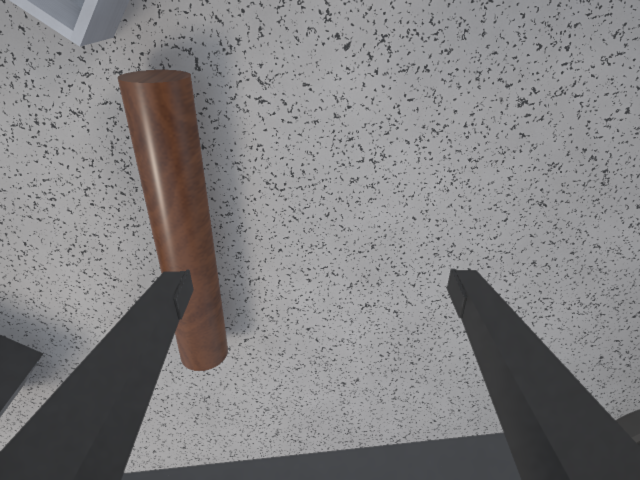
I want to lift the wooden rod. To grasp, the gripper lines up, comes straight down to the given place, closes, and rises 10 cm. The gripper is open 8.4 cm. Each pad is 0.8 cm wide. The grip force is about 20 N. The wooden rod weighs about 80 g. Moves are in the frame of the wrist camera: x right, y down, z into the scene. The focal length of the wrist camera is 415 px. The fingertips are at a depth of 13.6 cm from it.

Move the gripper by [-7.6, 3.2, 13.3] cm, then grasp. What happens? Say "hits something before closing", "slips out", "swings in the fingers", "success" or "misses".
success

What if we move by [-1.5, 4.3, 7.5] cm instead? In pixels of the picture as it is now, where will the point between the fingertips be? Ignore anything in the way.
[289, 348]

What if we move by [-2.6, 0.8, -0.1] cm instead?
[240, 304]

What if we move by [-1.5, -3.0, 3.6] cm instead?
[282, 198]

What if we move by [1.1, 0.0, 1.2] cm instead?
[351, 275]

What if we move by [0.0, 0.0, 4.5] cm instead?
[320, 269]

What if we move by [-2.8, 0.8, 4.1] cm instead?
[253, 288]

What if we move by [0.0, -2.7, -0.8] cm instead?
[320, 195]
